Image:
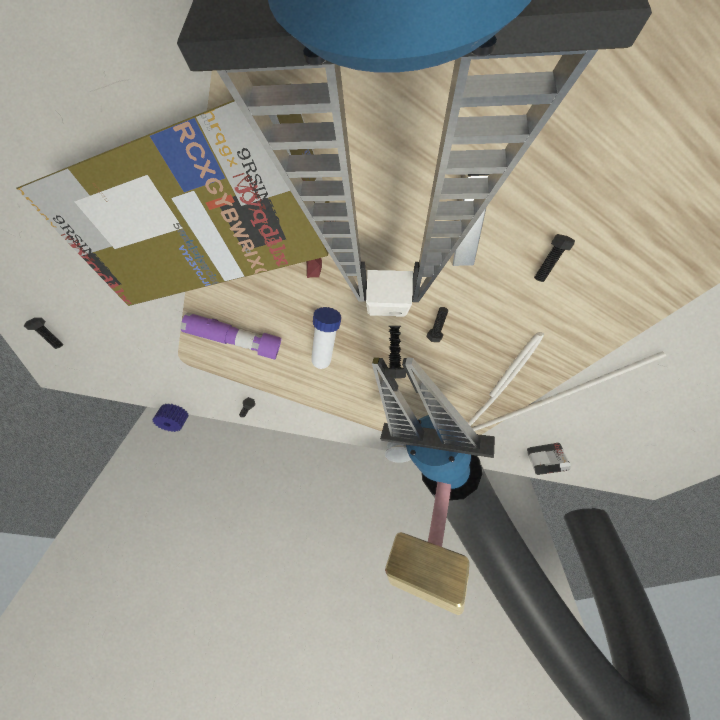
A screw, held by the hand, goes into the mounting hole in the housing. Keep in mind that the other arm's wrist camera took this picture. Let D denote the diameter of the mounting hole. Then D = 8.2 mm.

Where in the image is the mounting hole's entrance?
(395,313)
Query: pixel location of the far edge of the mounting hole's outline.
(395,314)
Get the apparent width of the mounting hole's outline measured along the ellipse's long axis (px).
14 px
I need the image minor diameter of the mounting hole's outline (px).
3 px
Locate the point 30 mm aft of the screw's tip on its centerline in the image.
(395,375)
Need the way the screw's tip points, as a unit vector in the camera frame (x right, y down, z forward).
[-0.01, -1.00, -0.07]
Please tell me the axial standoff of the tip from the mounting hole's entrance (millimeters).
8.3 mm
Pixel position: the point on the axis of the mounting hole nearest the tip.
(394,326)
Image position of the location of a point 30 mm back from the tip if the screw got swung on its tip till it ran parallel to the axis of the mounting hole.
(392,376)
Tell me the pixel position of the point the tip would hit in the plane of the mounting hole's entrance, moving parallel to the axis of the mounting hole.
(395,311)
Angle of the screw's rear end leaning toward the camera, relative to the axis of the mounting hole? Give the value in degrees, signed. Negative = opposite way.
-8
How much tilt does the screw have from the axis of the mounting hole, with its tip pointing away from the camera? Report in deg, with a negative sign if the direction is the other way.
-8
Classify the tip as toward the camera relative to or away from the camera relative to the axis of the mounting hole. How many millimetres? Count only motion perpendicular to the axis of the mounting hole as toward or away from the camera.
Unclear from this view: somewhere between 10.0 mm toward and 2.0 mm away. A closer look or another angle would help.
